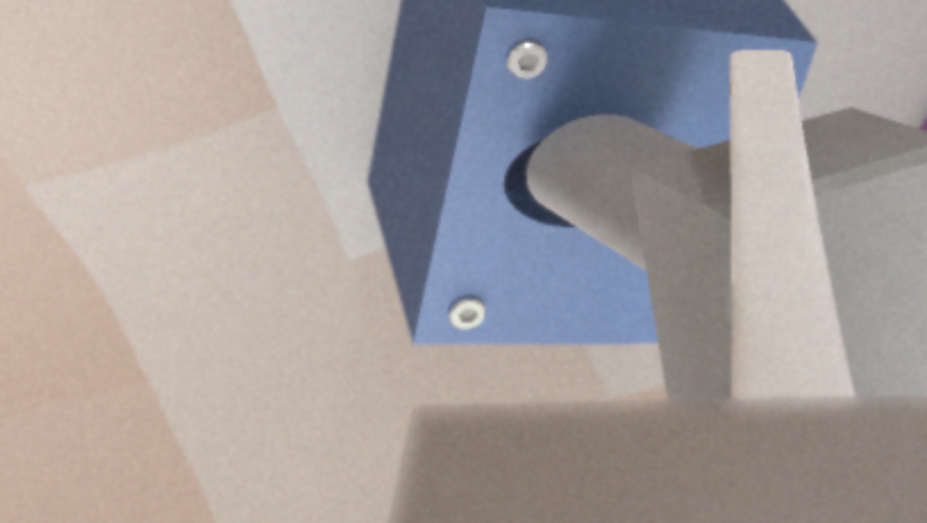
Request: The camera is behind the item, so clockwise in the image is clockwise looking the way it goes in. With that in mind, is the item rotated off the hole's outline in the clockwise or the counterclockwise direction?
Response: It's rotated off in the counterclockwise direction.
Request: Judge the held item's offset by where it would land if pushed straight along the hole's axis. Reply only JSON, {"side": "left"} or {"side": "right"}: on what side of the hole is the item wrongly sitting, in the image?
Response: {"side": "right"}
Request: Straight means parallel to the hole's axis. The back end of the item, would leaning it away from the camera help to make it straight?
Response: Yes
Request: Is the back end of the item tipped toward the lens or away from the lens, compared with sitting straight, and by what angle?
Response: Toward the lens, 16°
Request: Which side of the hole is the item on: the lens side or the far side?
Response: the lens side
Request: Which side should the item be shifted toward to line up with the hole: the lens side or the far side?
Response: the far side
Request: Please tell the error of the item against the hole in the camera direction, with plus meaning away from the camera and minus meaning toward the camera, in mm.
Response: -3.7 mm
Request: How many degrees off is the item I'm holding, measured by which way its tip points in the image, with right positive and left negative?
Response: -14°
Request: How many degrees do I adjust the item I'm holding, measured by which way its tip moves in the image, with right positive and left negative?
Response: 14°
